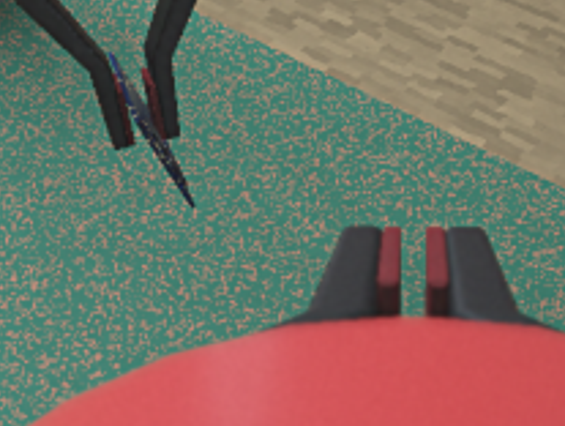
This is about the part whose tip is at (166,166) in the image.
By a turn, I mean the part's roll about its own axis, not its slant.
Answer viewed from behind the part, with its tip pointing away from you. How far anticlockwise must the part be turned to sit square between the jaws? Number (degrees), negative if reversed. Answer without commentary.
20
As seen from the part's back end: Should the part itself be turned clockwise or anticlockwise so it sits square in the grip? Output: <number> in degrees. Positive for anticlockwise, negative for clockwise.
20
